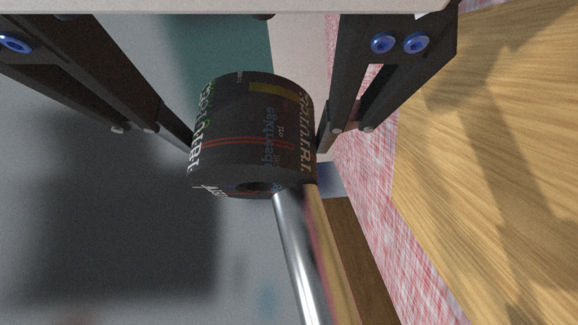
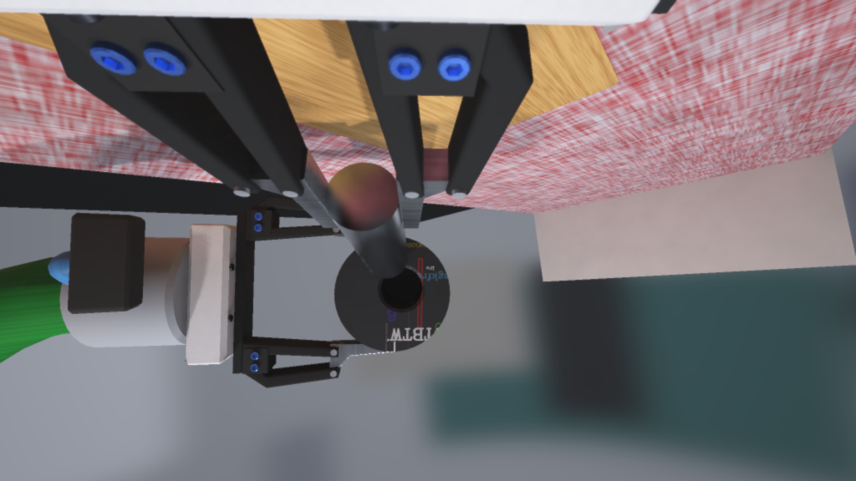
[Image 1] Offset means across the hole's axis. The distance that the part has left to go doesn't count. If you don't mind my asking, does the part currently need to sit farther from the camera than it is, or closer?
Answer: farther

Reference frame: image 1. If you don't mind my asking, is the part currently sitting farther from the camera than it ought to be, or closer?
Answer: closer

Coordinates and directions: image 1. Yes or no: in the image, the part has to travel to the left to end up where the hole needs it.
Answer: Yes

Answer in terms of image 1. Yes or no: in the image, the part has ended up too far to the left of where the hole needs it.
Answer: No

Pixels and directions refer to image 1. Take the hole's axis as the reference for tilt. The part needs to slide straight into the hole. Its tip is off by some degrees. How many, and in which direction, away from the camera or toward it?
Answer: 3.2 degrees, away from the camera.

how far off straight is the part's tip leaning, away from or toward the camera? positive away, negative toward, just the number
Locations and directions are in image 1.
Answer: +3.2°

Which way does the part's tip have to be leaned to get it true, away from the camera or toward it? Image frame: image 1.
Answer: Toward

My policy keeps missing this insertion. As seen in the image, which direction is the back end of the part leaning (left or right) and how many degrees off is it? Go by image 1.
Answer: Right, 14.7 degrees

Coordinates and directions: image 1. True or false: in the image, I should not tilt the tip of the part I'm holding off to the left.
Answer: True

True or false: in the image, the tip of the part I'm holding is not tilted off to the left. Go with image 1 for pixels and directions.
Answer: False
